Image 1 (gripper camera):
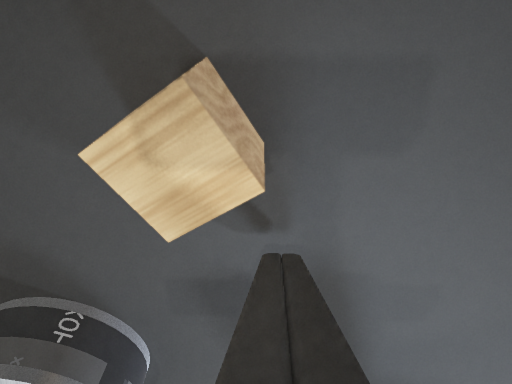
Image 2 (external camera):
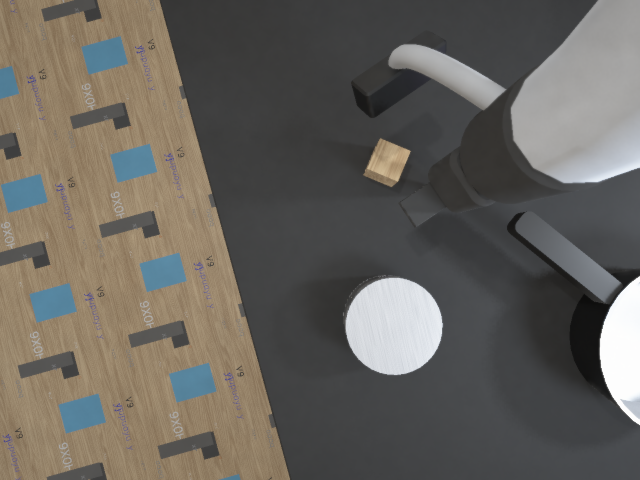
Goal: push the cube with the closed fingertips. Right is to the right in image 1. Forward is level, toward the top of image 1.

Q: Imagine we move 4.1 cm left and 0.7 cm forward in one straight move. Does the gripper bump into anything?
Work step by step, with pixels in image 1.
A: Path of the gripper's tip: [281, 258] to [168, 243]
Height above the table: 0.8 cm to 0.8 cm
Nothing is in the way.
Answer: No
